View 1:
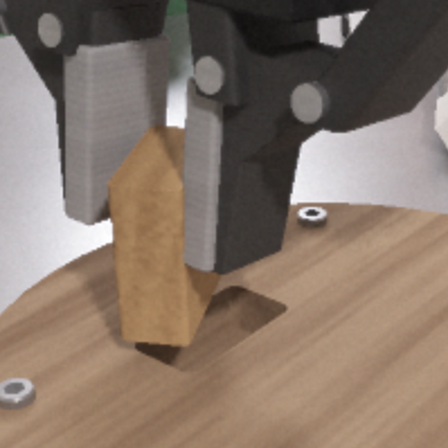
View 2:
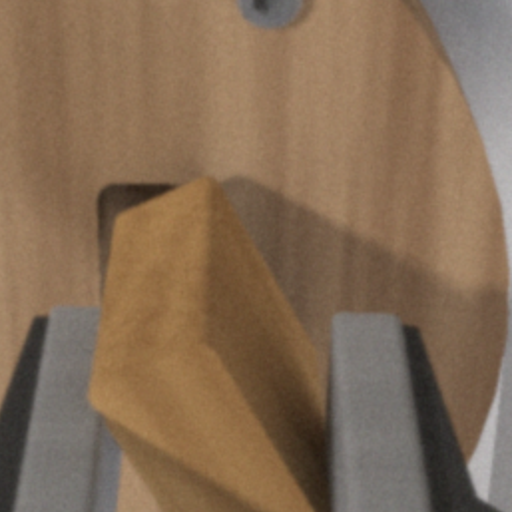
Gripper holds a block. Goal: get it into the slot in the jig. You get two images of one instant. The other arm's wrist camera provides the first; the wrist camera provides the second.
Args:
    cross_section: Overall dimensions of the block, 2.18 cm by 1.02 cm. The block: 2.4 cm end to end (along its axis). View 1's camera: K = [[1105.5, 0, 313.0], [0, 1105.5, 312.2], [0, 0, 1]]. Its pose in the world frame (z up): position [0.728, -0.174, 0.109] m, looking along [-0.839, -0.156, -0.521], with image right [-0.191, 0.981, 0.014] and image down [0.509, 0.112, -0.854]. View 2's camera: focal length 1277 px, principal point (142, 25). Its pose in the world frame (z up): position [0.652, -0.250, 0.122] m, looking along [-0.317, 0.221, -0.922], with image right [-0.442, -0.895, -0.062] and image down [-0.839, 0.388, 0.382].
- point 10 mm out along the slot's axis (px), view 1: (211, 268)
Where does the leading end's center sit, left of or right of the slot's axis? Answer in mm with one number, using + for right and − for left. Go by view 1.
-6
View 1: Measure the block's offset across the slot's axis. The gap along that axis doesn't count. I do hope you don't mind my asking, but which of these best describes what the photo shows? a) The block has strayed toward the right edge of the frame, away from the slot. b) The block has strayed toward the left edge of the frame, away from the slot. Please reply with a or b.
b
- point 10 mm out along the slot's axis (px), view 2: (158, 359)
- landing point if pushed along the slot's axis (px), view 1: (175, 323)
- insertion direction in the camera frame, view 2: [0.06, -0.38, 0.92]
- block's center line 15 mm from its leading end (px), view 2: (216, 395)
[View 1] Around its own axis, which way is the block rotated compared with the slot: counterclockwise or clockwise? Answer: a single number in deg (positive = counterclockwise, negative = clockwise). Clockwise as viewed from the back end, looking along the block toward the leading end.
+28
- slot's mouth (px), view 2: (163, 293)
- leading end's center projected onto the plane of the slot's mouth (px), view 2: (218, 268)
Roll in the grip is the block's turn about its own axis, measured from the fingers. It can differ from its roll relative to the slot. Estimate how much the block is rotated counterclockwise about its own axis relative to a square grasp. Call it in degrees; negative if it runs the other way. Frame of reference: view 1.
+28
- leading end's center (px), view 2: (217, 288)
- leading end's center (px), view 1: (173, 304)
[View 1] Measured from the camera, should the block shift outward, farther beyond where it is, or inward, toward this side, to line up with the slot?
Inward
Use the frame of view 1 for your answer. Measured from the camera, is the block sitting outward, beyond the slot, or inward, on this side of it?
Outward
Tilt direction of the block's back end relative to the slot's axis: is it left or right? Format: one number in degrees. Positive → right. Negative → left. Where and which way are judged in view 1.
0
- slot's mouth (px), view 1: (213, 326)
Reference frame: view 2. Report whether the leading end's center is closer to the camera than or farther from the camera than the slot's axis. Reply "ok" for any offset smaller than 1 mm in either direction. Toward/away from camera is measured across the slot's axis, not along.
closer
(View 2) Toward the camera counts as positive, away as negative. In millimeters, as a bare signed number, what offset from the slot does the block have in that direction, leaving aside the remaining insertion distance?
3
